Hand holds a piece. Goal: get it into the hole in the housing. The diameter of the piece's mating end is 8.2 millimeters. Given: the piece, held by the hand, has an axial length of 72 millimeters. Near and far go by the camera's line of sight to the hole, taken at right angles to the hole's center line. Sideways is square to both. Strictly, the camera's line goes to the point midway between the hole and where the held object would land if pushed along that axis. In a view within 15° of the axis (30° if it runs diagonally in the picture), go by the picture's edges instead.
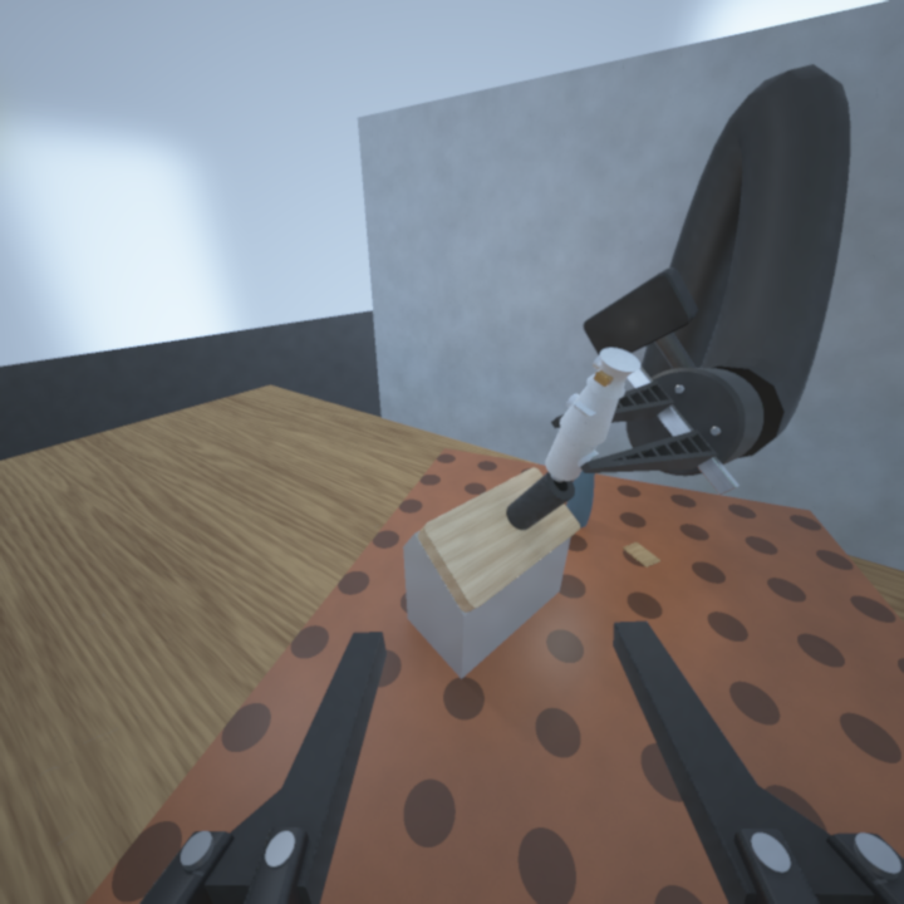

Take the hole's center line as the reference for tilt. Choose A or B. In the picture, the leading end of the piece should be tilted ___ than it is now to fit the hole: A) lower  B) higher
B

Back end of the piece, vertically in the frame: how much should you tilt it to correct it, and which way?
15°, down

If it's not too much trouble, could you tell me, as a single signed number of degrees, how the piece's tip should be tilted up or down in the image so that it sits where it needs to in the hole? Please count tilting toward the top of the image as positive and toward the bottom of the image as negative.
+15°

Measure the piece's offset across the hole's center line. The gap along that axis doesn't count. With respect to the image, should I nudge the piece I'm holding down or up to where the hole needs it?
down

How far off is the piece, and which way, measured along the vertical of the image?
4.3 mm toward the top

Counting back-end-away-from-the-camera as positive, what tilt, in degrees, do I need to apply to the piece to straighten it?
7 degrees

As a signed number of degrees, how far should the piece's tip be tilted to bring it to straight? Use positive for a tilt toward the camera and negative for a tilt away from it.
+7°
